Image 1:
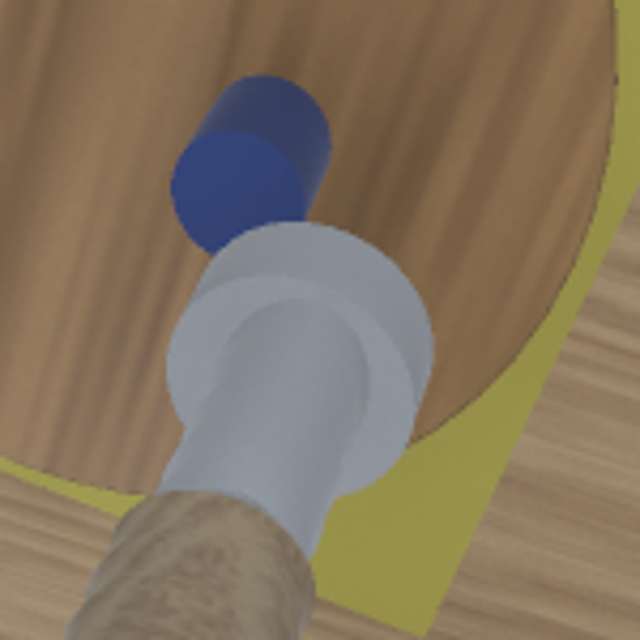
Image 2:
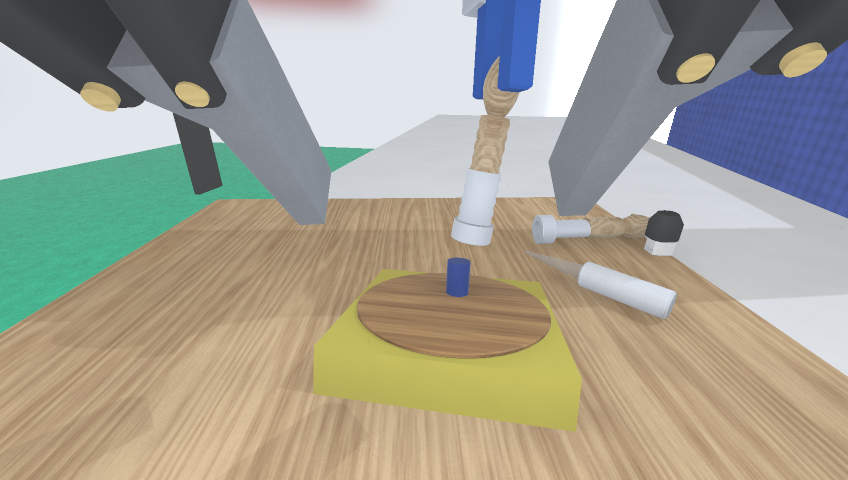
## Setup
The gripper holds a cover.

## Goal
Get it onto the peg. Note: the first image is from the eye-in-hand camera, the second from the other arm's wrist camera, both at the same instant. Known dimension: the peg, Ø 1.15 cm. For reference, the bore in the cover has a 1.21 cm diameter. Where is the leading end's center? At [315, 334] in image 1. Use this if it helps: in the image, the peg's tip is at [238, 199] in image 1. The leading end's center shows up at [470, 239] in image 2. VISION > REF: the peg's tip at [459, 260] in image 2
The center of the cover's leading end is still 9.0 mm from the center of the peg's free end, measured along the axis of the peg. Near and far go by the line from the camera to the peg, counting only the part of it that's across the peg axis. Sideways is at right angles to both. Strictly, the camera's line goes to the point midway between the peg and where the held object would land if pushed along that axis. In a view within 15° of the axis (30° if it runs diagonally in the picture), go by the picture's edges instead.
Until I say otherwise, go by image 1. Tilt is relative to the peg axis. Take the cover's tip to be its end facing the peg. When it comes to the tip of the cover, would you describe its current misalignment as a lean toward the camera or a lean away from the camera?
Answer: Toward

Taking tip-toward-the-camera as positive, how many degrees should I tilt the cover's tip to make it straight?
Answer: -7.8 degrees

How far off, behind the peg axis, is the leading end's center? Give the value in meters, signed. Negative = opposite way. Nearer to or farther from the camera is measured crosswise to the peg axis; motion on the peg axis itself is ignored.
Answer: 0.004

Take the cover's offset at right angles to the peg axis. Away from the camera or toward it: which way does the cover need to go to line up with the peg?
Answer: toward

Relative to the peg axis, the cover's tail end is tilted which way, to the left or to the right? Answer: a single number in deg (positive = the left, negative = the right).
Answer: 0.9
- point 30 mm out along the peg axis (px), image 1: [167, 334]
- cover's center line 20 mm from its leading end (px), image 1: [261, 461]
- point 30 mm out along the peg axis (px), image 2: [462, 200]
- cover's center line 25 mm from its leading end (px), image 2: [480, 191]
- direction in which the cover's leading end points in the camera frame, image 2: [-0.16, 0.95, 0.28]
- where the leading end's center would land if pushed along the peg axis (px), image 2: [469, 256]
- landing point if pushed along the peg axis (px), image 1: [329, 295]
